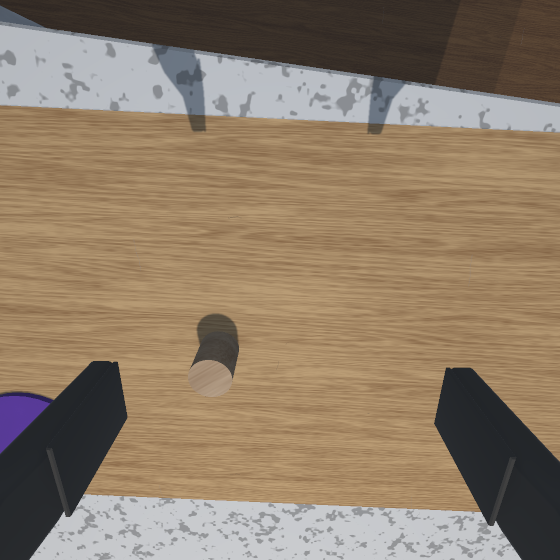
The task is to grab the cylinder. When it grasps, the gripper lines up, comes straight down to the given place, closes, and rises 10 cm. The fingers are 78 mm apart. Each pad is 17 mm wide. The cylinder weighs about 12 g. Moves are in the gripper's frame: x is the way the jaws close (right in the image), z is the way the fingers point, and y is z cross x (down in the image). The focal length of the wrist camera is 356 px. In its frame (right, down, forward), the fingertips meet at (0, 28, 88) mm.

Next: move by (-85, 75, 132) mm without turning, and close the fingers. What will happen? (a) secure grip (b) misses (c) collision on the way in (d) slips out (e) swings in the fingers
c

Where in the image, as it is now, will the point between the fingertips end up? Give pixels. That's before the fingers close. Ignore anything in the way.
(155, 353)

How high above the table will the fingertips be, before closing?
12 mm

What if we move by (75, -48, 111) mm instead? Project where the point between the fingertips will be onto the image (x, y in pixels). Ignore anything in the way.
(438, 165)

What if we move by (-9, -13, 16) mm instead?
(248, 317)
